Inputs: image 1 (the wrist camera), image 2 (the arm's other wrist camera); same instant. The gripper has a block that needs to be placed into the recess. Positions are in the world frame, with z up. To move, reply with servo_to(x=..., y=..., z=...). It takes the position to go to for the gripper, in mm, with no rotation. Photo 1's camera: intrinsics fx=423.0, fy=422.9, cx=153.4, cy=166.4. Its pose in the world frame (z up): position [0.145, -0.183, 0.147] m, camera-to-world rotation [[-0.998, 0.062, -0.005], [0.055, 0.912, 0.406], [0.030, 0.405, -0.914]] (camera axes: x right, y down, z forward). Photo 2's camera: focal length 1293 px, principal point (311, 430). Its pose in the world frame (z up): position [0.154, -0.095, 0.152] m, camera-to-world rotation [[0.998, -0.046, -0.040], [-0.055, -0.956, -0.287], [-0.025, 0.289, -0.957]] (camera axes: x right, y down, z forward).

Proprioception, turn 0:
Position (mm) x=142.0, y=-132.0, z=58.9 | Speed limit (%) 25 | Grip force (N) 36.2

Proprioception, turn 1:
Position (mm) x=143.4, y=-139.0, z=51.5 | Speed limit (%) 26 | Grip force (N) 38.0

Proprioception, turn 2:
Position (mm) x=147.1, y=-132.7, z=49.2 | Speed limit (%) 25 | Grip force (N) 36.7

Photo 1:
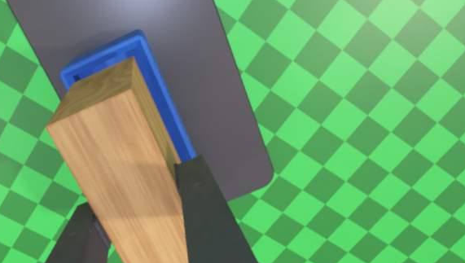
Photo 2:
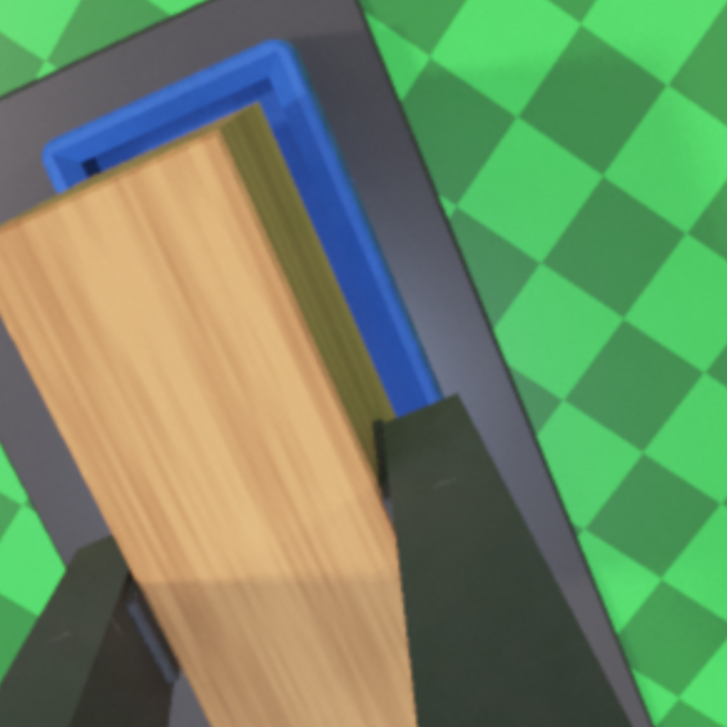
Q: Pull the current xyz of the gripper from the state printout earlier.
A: x=147.1, y=-132.7, z=49.2
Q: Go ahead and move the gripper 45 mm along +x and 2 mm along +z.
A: servo_to(x=192.1, y=-132.7, z=51.2)
